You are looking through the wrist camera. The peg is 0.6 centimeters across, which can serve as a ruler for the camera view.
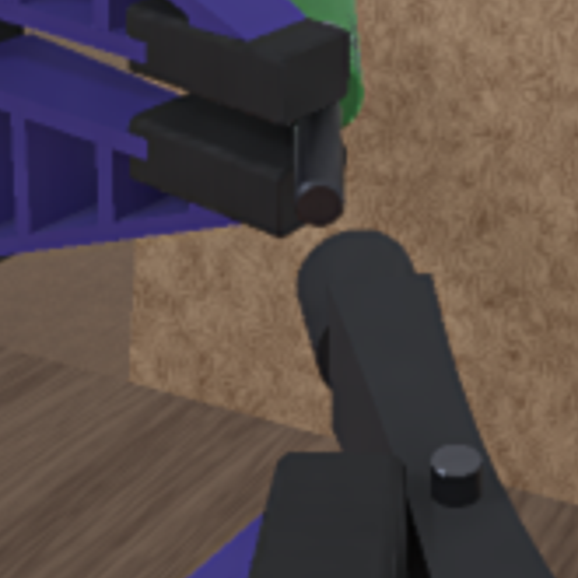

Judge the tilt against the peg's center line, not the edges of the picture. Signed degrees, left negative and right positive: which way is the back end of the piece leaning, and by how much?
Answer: +8.6°
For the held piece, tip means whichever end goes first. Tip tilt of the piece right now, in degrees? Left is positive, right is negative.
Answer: +8.6°
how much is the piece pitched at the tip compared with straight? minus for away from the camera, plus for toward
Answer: +2.7°
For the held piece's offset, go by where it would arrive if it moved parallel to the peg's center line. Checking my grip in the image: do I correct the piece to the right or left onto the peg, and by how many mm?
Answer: Left, 3.4 mm
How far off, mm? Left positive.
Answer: -3.4 mm
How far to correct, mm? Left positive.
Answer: 3.4 mm
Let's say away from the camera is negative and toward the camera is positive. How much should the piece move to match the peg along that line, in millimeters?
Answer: -1.5 mm
